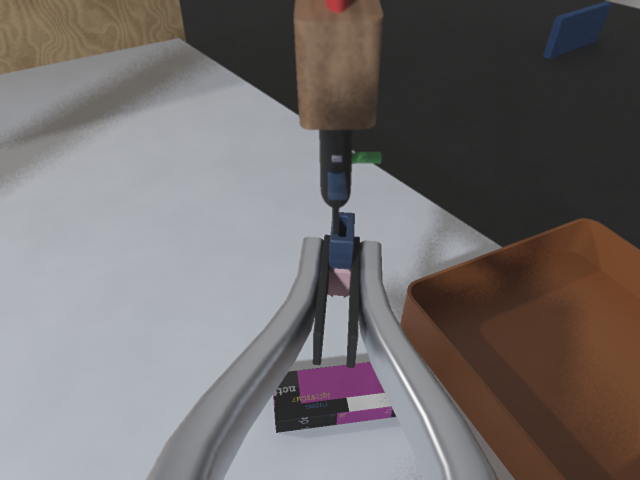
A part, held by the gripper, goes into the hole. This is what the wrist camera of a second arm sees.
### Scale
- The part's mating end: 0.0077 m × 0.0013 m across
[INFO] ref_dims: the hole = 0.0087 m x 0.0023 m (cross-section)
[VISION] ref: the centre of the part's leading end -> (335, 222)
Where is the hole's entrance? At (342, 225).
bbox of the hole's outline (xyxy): [338, 216, 347, 236]
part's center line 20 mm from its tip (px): (335, 144)
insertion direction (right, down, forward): [-0.02, 0.74, 0.68]
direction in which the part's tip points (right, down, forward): [0.02, 0.72, 0.69]
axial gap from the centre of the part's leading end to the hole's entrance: 19 mm
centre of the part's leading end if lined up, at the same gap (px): (346, 169)
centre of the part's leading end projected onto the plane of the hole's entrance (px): (332, 280)
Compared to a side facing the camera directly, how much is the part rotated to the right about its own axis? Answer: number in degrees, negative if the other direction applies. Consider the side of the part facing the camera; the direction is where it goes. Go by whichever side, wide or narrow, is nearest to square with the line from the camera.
2
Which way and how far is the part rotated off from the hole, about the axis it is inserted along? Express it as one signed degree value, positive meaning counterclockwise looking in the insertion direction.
+5°
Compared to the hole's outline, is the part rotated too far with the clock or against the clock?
against
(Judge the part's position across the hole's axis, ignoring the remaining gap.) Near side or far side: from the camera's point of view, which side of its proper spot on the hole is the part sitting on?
Near side
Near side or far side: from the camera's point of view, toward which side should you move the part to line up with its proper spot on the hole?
Far side
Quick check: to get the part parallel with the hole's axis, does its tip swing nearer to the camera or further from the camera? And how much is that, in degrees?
nearer, 2°
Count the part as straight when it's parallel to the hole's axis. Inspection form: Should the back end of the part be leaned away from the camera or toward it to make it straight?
The back end should be leaned 2° away from the camera.
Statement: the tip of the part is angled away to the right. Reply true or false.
true
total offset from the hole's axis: 21 mm
